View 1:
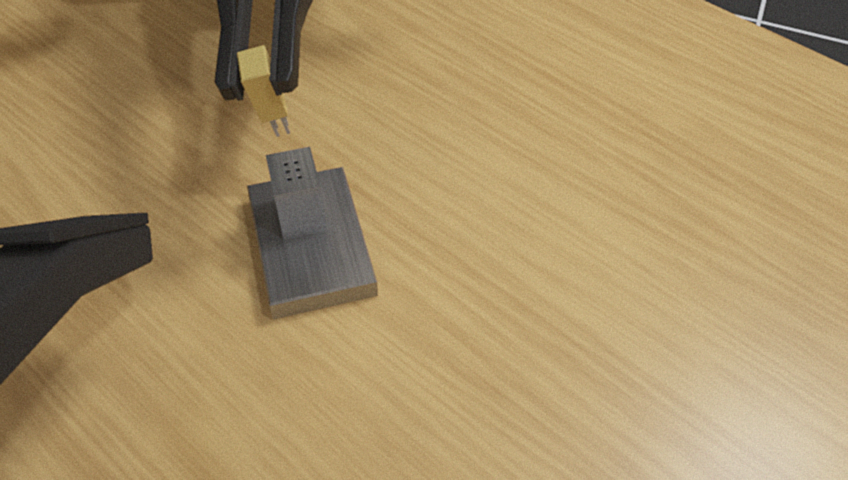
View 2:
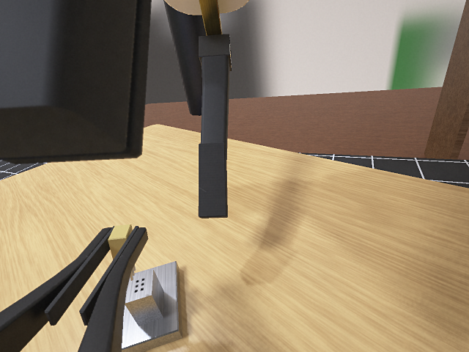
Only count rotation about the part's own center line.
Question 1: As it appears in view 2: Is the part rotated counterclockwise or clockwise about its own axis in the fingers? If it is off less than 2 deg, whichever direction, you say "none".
Counterclockwise
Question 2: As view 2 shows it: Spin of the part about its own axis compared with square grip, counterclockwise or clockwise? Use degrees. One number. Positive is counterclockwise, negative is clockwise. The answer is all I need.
+11
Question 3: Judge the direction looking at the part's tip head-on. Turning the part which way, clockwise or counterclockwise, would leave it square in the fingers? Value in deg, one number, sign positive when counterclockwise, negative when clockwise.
+11
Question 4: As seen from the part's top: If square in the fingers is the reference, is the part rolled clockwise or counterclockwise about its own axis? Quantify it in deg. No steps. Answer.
Counterclockwise, 11 deg
